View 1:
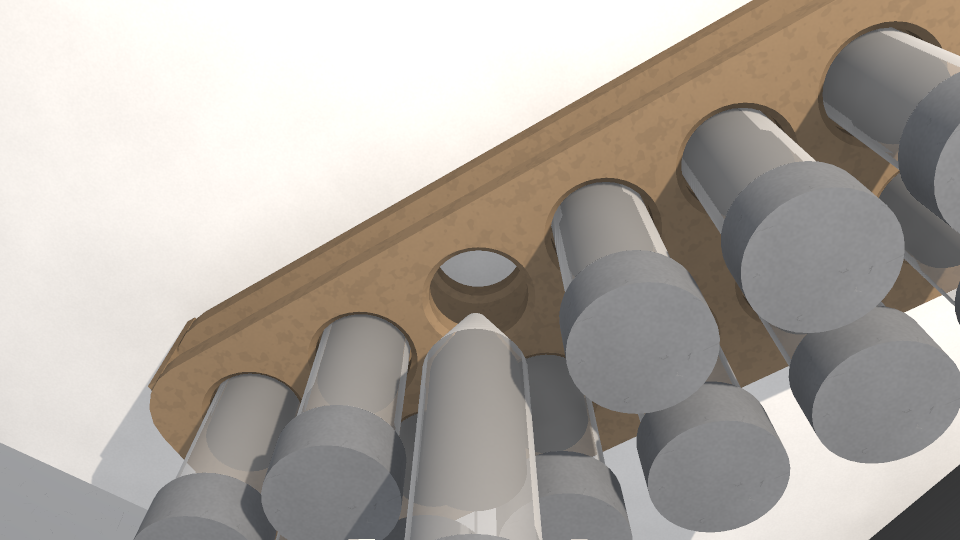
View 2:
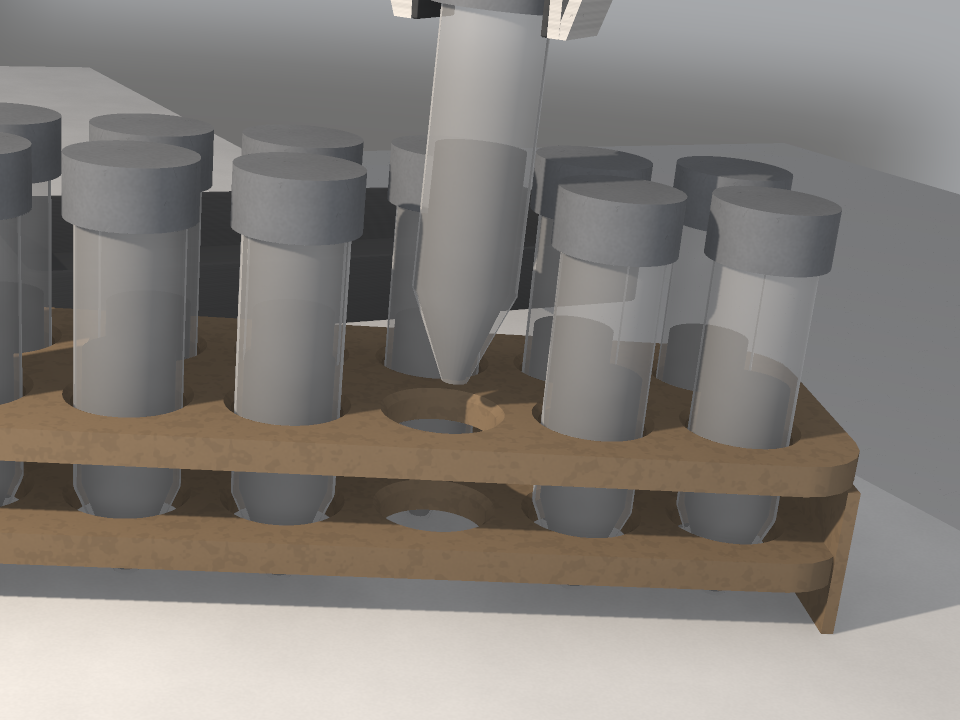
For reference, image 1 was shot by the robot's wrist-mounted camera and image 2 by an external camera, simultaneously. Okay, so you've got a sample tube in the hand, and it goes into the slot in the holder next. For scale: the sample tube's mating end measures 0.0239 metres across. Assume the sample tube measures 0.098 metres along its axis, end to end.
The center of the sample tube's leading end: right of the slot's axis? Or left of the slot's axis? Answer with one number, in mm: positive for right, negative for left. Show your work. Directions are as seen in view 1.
Tip at [475, 323], slot at [478, 298]
Gap along the axis ≈ 6.4 mm
Pushed straight in, it lands at [475, 310]
Its miss has a component of 3.1 px left
Scale that way ≈ 3.93 px/mm
Offset = 3.1 / 3.93 = 0.8 mm
Final answer: -0.8
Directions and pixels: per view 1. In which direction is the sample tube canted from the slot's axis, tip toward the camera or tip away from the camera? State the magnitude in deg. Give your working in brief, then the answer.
Tip at [475, 323]
50 mm back along its center line: [474, 457]
If it were straight, that would be at [476, 450]
The difference has a component of 7.1 px away from the camera
At about 4.09 px/mm, that's 7.1 / 4.09 = 1.7 mm
Its tail end leans asin(1.7 / 50) = 2° that way, so its tip points toward the camera
Final answer: 2° toward
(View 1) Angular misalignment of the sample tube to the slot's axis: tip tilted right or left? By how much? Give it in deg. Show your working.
Tip at [475, 323]
50 mm back along its center line: [474, 457]
If it were straight, that would be at [476, 450]
The difference has a component of 1.7 px left
At about 5.1 px/mm, that's 1.7 / 5.1 = 0.3 mm
Its tail end leans asin(0.3 / 50) = 0° that way
Final answer: 0°
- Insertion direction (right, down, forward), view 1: [-0.01, -0.44, 0.90]
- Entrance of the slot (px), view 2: [442, 409]
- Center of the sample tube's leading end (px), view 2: [454, 380]
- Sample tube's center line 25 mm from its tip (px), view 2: [466, 275]
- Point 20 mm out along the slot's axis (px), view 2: [449, 327]
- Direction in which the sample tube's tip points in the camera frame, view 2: [-0.11, 0.95, 0.29]
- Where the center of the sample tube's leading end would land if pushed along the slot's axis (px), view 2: [451, 406]
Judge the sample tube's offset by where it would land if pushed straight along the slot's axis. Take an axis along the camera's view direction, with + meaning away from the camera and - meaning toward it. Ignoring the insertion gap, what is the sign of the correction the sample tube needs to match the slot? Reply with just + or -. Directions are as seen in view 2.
-
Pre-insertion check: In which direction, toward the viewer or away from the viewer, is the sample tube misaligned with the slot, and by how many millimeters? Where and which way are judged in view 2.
Away from the viewer, 2.8 mm
